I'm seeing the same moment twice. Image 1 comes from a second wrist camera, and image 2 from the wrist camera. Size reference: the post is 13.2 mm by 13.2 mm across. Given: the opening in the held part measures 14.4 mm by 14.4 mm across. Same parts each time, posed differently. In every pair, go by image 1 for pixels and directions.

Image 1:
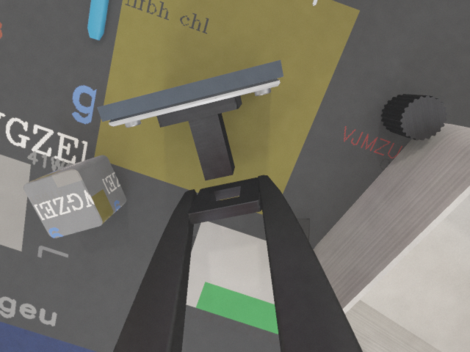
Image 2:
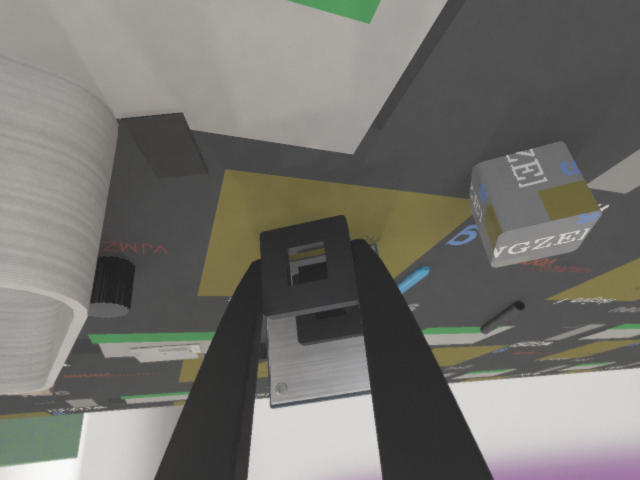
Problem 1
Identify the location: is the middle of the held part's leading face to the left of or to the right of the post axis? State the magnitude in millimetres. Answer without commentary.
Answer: 0.0 mm
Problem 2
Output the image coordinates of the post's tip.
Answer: [220, 173]

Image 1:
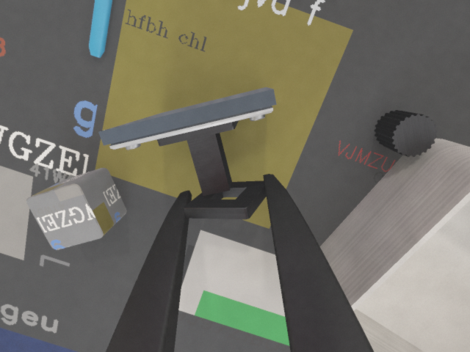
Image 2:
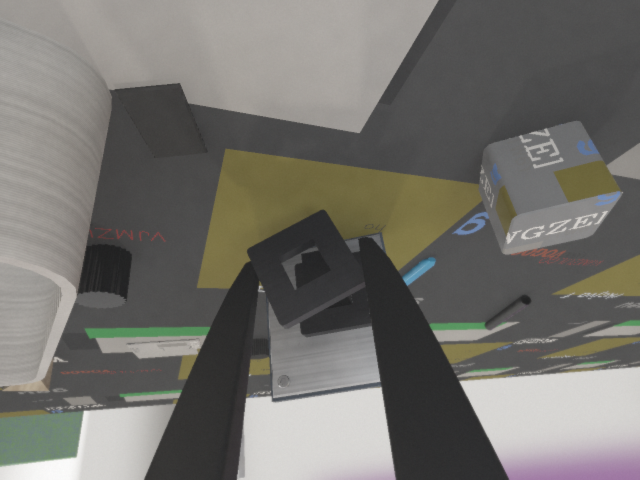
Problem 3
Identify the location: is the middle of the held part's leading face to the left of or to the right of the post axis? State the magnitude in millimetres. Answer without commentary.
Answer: 4.0 mm right
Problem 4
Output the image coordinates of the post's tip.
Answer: [218, 188]
